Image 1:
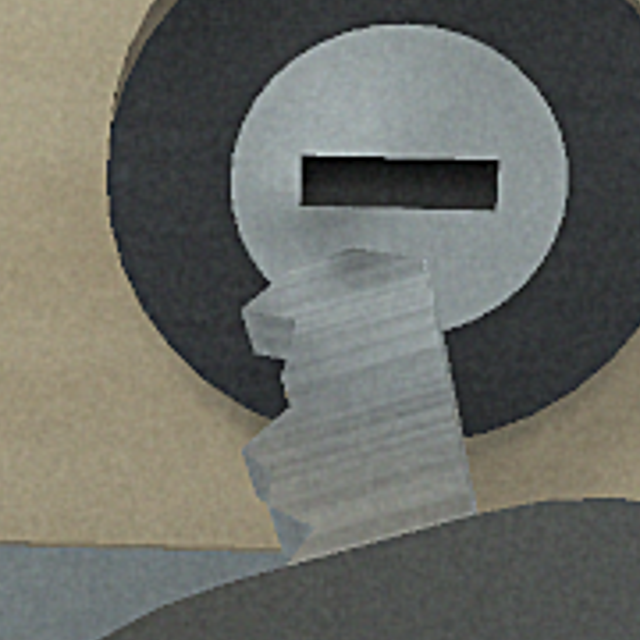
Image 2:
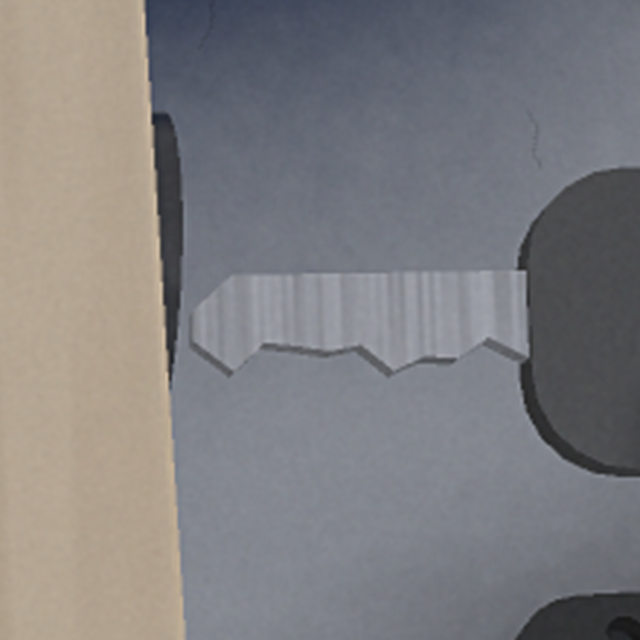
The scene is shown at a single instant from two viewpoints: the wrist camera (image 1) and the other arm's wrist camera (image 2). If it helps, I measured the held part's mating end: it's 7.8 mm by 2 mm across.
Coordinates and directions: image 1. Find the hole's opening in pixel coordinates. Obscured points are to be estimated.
(399, 182)
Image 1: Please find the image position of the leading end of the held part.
(331, 277)
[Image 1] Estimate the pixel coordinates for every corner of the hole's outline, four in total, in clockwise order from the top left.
(301, 154), (499, 159), (496, 210), (299, 205)
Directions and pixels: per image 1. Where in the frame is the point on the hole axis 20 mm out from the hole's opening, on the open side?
(428, 406)
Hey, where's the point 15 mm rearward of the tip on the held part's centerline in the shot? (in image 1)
(349, 443)
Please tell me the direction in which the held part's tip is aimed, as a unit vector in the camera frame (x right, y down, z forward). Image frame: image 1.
[0.00, -0.27, 0.96]
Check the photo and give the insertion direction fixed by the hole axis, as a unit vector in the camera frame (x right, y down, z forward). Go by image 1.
[0.01, -0.30, 0.95]
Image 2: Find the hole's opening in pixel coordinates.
(155, 276)
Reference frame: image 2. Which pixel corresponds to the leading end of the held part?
(191, 329)
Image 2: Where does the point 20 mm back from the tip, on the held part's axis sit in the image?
(453, 325)
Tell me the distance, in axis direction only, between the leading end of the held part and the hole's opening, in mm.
3
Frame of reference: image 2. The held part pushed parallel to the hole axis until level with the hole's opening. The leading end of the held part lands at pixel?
(151, 329)
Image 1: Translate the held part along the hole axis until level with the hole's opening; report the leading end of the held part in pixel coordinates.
(329, 246)
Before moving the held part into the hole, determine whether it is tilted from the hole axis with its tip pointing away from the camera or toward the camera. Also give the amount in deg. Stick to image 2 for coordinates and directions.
1 deg away
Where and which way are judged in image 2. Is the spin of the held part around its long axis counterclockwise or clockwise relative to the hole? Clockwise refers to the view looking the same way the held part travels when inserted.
Counterclockwise
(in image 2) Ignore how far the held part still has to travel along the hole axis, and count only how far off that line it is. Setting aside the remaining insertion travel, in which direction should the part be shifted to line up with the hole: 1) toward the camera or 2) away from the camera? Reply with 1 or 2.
1
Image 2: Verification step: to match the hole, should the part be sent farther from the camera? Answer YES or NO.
NO
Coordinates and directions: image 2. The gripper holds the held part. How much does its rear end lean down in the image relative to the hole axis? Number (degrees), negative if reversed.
-2
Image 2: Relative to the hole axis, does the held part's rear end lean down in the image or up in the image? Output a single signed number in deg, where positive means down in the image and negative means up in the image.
-2
